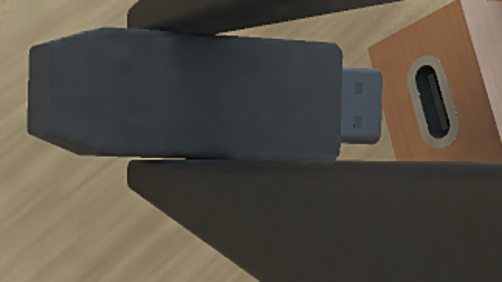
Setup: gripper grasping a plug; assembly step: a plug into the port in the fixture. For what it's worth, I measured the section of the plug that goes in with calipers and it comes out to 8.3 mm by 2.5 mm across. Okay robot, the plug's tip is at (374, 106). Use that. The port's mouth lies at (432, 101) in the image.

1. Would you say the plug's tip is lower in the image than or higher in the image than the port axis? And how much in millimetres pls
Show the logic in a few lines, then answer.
Tip at (374, 106), port at (432, 101)
Gap along the axis ≈ 7.6 mm
Pushed straight in, it lands at (428, 109)
Its miss has a component of 8.6 px toward the bottom of the picture
Scale that way ≈ 9.01 px/mm
Offset = 8.6 / 9.01 = 1.0 mm
So: 1.0 mm lower
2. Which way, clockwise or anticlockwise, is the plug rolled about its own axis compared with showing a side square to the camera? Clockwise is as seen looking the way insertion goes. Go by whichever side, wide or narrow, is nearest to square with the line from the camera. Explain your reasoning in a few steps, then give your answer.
Across its tip, its midline runs from (373, 144) to (375, 69)
Square to the camera, that would run from (371, 144) to (378, 69)
So it's rolled about 5° anticlockwise
So: Anticlockwise
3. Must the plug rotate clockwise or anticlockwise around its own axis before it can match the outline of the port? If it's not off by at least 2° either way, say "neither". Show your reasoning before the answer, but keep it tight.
Across its tip, its midline runs from (373, 144) to (375, 69)
Matched to the port, that would run from (383, 142) to (366, 72)
So it's rolled about 19° clockwise
So: Anticlockwise
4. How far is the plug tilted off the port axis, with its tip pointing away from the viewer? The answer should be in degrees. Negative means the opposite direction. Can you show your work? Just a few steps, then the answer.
Tip at (374, 106)
30 mm back along its center line: (132, 94)
If it were straight, that would be at (139, 93)
The difference has a component of 7.1 px away from the viewer
At about 5.8 px/mm, that's 7.1 / 5.8 = 1.2 mm
Its tail end leans asin(1.2 / 30) = 2° that way, so its tip points toward the viewer
So: -2
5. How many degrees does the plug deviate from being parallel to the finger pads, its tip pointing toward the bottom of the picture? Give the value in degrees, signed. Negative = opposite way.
2
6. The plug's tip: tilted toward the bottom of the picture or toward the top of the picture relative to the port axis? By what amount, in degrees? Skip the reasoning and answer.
0°
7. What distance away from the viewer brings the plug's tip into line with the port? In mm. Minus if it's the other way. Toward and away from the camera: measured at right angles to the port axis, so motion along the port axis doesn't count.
-0.4
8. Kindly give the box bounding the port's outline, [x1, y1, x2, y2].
[415, 64, 449, 138]
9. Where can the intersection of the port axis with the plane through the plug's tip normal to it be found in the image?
(378, 98)
